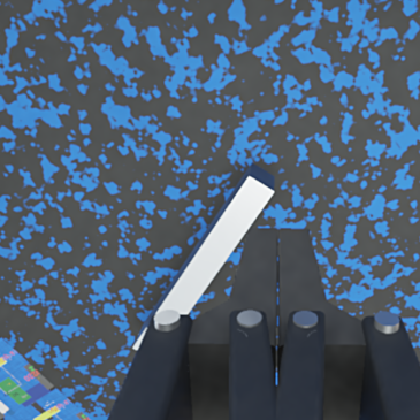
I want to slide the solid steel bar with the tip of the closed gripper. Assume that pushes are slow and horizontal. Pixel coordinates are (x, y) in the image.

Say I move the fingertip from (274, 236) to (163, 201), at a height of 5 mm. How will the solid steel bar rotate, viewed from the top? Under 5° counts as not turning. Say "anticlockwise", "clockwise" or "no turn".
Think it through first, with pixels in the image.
In the image, it goes mostly left.
The center of mass is at (202, 263). Projected to the push's height, it's at (204, 257).
The push's line passes above the center of mass.
Pushing left, above the center of mass, turns it counterclockwise.
Answer: anticlockwise
